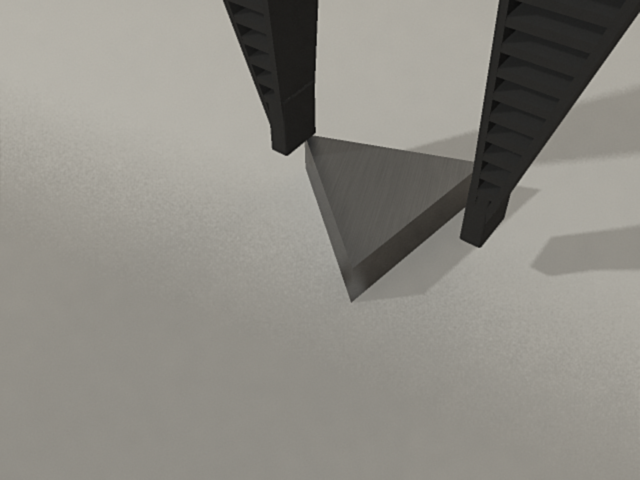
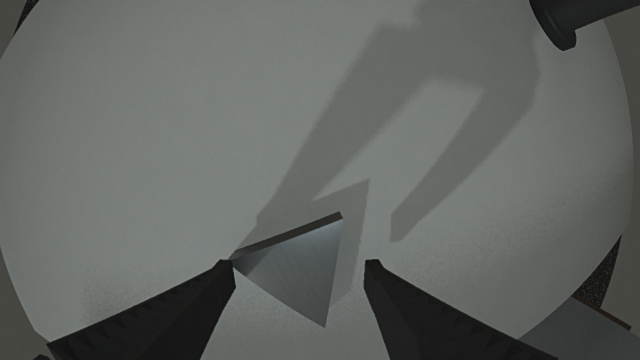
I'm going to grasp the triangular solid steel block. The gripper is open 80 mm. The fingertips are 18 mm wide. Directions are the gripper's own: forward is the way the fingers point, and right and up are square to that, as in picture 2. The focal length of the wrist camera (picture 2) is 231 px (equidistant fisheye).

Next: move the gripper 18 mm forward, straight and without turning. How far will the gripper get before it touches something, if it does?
About 1 mm
